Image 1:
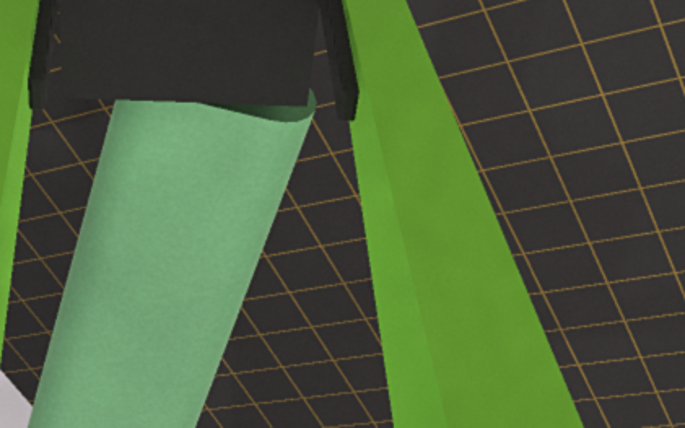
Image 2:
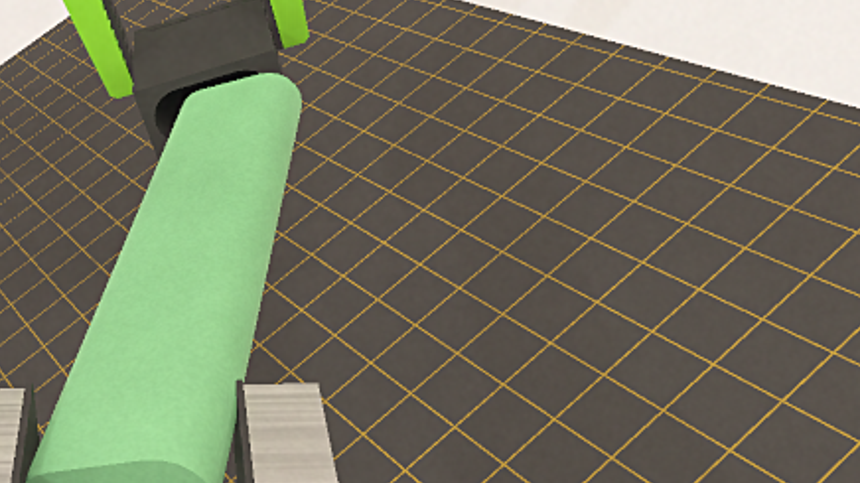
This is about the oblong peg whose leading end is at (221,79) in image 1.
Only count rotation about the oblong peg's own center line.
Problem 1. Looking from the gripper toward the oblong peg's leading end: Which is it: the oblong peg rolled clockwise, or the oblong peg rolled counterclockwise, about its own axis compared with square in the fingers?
Counterclockwise

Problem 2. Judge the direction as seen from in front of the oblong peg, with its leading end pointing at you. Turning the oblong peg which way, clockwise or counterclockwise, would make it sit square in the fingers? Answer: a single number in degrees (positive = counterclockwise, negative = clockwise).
+20

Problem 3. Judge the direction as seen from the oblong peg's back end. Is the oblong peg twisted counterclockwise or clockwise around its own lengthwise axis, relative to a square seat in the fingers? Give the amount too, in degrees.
Counterclockwise, 20°
